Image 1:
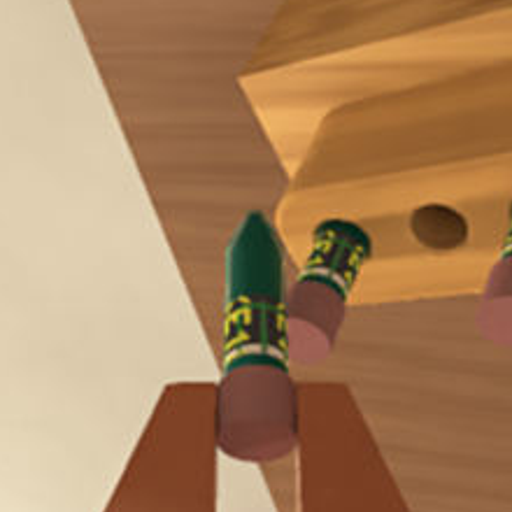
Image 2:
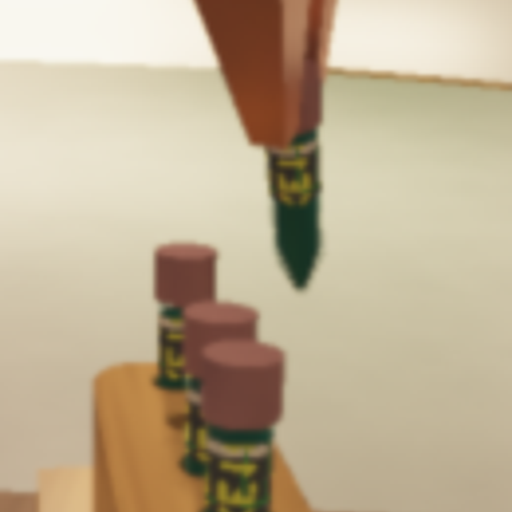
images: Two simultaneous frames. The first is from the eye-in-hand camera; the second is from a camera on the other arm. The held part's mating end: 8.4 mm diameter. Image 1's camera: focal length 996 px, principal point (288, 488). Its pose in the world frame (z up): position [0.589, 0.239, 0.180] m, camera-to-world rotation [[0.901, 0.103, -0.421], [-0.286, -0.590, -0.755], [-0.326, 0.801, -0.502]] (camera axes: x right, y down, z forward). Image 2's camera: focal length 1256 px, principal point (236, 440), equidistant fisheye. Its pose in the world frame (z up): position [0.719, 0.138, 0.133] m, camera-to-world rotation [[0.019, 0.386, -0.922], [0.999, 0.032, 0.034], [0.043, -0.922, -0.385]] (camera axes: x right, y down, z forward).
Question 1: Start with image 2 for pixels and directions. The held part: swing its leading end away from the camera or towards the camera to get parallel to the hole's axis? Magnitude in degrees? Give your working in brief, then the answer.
If it were straight, the held part would be seen about 74° from end-on
It's seen about 55° from end-on
Its rear end leans 74 - 55 = 19° towards the camera, so its leading end points away from the camera
=> 19° towards
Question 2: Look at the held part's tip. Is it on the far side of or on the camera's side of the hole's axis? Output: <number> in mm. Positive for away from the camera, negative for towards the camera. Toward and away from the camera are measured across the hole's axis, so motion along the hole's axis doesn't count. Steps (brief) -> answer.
Image 2: leading end at (301, 290), hole at (197, 419)
Image 1: leading end at (255, 213), hole at (437, 230)
Let g be the gap along the axis, d the offset away from image 2's camera, and s the offset to the right in image 2
s ≈ 15.4 mm
In image 2 it looks 21.9 mm out along the axis: 0.93 g + 0.37 d - 0.02 s = 21.9
In image 1 it looks -25.7 mm across the axis (right is positive): -0.92 d - 0.4 s = -25.7
Solving: g = 15.4 mm, d = 21.2 mm
=> 21.2
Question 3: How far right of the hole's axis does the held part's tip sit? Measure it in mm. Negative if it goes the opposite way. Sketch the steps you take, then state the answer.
Leading end at (301, 290), hole at (197, 419)
Gap along the axis ≈ 15.3 mm
Pushed straight in, it lands at (295, 377)
Its miss has a component of 96.0 px right
Scale that way ≈ 6.22 px/mm
Offset = 96.0 / 6.22 = 15.4 mm
=> 15.4
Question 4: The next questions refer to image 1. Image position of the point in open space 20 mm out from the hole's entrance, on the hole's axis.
(403, 321)
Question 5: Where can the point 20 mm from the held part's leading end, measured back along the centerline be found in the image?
(256, 319)
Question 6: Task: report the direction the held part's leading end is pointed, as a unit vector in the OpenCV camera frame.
[-0.02, -0.86, 0.51]
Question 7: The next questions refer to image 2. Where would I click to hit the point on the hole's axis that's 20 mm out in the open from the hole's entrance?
(201, 293)
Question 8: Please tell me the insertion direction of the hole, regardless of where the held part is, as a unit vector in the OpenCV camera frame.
[-0.04, 0.92, 0.38]
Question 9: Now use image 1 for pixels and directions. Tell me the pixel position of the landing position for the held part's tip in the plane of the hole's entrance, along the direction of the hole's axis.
(289, 147)
